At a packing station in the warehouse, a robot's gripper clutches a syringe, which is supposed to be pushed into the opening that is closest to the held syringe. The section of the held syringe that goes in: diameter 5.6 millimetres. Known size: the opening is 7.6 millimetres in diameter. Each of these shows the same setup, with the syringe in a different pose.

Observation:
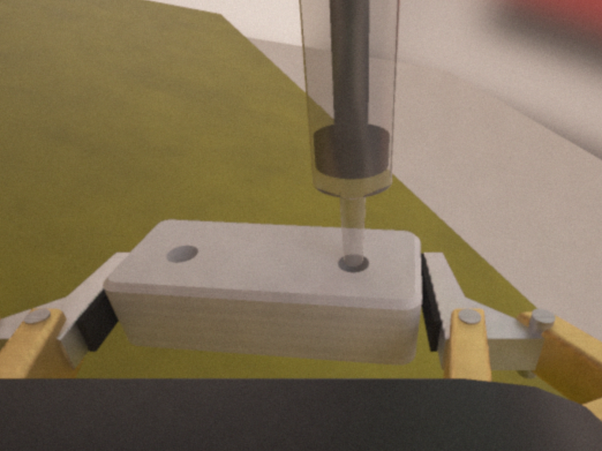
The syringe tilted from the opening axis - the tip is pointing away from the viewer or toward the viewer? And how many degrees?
0 degrees
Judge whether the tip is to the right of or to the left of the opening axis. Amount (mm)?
0 mm
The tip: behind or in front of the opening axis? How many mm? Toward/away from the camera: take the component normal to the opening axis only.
0 mm
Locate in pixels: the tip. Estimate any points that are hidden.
(353, 261)
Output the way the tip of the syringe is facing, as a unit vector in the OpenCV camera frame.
[0.01, 0.81, 0.59]

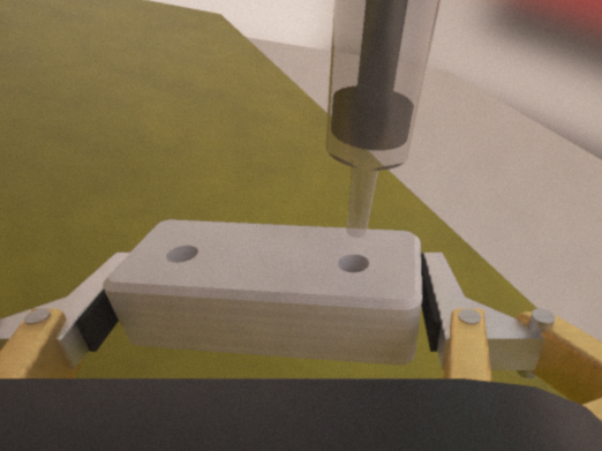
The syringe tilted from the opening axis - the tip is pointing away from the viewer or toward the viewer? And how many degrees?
away, 6 degrees
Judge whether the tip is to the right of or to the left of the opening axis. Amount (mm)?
right, 1 mm
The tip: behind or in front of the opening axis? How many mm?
behind, 2 mm
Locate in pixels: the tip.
(356, 231)
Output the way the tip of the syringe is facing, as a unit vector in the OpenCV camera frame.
[-0.11, 0.73, 0.67]
